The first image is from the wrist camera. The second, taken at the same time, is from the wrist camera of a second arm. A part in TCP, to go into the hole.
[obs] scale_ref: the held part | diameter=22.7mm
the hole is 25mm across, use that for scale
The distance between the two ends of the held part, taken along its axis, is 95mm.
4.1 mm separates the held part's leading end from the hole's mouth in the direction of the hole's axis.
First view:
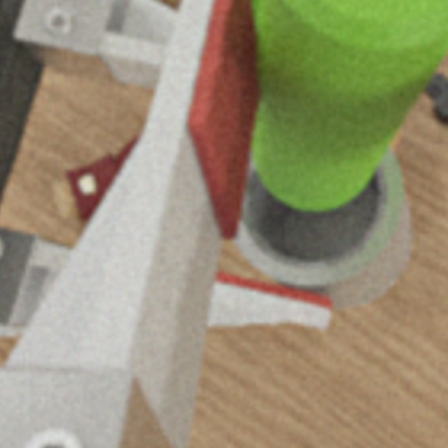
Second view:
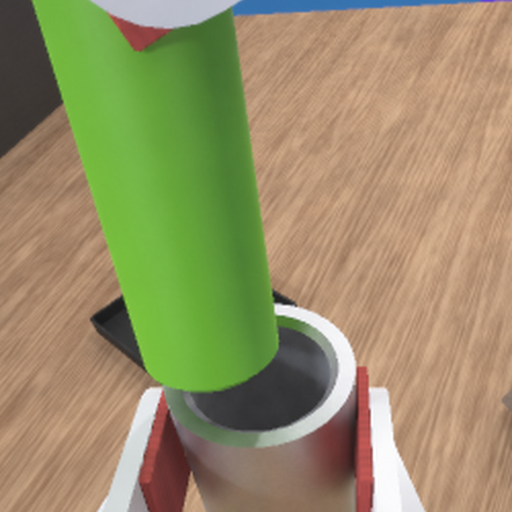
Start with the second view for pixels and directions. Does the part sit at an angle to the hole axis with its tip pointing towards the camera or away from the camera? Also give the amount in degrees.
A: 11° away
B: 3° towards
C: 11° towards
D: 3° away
C
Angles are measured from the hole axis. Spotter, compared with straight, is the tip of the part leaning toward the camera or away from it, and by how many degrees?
Toward the camera, 11°
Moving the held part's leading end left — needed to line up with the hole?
no
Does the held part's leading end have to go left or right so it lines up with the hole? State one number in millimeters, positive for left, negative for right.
-7
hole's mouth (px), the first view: (312, 193)
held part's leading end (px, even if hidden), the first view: (314, 150)
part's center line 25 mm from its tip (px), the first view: (324, 116)
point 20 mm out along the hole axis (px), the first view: (297, 170)
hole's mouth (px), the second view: (258, 369)
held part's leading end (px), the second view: (213, 357)
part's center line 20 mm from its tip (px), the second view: (189, 249)
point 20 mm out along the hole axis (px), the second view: (243, 280)
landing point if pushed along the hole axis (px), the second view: (218, 374)
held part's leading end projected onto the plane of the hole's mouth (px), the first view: (316, 155)
